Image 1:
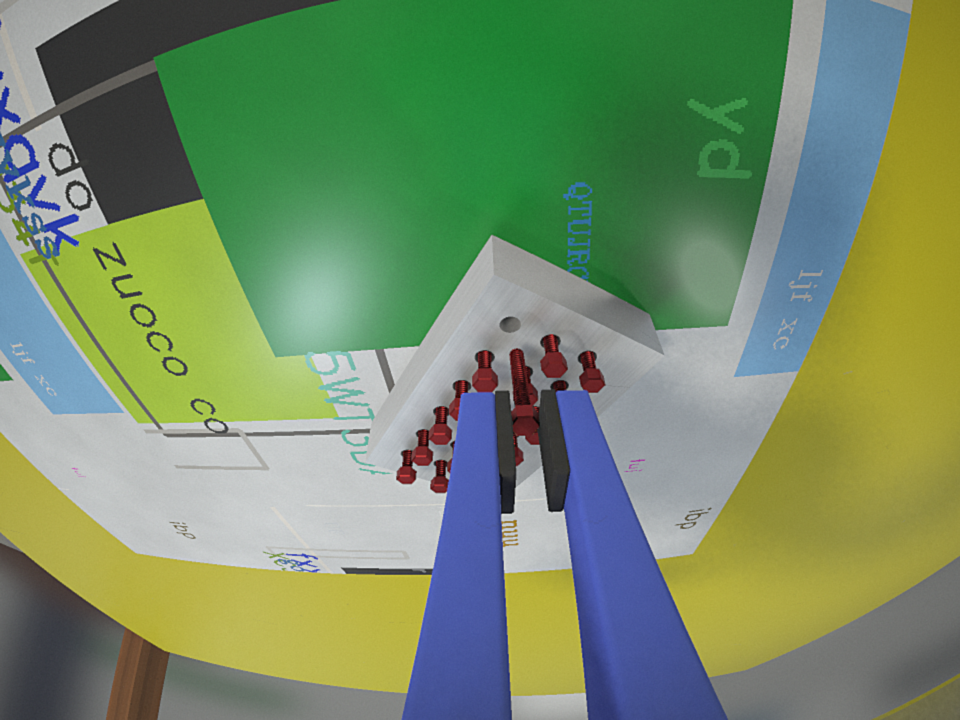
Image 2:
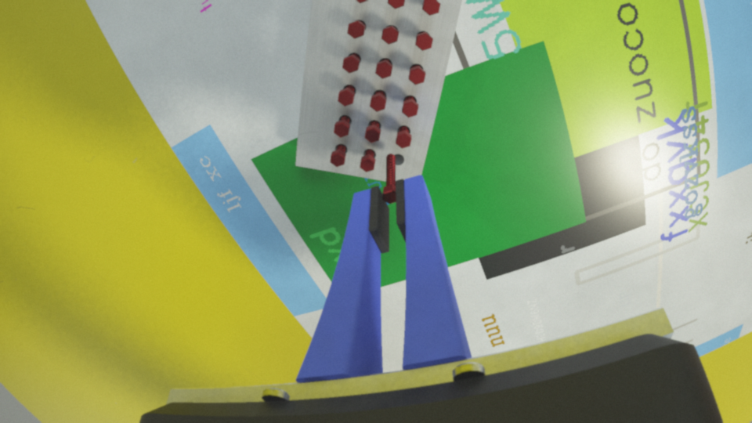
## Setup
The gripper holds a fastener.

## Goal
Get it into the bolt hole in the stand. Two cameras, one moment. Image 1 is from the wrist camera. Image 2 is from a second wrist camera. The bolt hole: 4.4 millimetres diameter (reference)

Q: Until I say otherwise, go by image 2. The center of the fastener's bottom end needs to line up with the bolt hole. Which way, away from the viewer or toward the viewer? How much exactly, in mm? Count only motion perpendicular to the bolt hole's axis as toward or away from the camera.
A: Away, 2.9 mm
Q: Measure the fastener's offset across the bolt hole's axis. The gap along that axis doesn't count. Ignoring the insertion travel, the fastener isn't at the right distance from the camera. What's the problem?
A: It's too close to the camera.
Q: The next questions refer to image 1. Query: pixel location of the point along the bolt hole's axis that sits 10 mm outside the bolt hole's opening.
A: (512, 360)
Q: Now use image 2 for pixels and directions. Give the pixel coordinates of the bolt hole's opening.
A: (398, 159)
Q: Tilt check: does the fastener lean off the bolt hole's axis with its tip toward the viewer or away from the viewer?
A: Toward
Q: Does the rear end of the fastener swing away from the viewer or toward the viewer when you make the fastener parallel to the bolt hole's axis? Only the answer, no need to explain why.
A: Toward
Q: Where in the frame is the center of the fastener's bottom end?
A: (390, 157)
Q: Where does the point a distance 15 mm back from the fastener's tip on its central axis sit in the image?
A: (390, 185)
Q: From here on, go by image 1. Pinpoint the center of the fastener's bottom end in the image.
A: (516, 353)
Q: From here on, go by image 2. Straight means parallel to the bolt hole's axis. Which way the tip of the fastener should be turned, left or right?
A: It should be turned to the right.
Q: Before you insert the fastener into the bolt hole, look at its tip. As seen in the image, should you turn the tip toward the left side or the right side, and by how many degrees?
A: The right side, 3 degrees
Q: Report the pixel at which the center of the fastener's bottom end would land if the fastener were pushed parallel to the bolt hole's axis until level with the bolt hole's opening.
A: (391, 151)
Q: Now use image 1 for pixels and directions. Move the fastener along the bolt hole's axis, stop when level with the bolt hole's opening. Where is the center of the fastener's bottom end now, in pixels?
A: (515, 338)
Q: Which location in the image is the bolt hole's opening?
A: (510, 324)
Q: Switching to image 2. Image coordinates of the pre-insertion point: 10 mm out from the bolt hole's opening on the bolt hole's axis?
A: (397, 173)
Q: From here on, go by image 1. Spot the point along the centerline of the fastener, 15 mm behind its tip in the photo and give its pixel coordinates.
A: (522, 403)
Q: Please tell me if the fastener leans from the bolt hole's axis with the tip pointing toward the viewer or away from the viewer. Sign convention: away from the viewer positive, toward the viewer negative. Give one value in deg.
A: 9
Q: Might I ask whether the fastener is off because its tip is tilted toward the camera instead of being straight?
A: No
